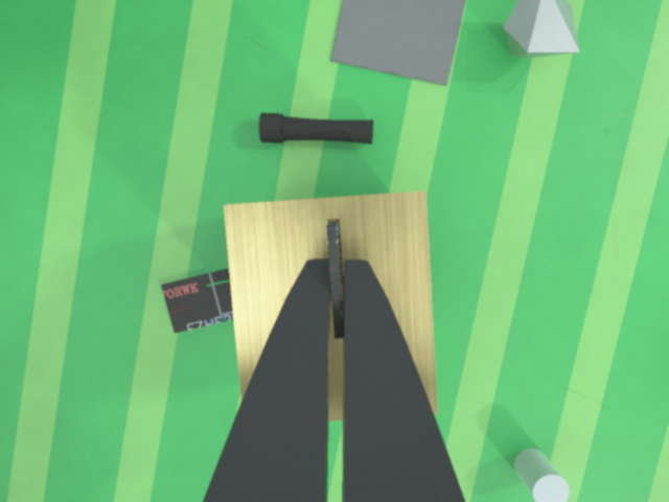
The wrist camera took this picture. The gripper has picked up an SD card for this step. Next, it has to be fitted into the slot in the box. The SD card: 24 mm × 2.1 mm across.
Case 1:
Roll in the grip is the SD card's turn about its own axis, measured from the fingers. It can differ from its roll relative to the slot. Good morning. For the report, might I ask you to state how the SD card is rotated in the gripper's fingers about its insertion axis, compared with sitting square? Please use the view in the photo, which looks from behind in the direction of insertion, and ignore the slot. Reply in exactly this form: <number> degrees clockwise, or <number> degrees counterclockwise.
5 degrees counterclockwise
